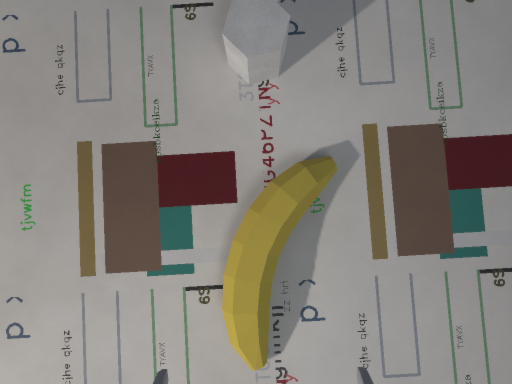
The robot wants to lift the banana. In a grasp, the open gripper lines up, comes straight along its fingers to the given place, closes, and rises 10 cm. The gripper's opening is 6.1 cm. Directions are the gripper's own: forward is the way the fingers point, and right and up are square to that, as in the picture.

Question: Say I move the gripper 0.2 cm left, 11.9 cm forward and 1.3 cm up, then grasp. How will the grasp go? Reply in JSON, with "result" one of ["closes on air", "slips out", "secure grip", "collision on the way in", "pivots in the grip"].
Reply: {"result": "closes on air"}

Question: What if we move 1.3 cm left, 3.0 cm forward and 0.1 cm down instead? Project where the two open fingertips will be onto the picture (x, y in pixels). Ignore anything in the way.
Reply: (152, 317) and (306, 315)

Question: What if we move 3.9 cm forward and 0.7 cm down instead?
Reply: (189, 314) and (333, 313)
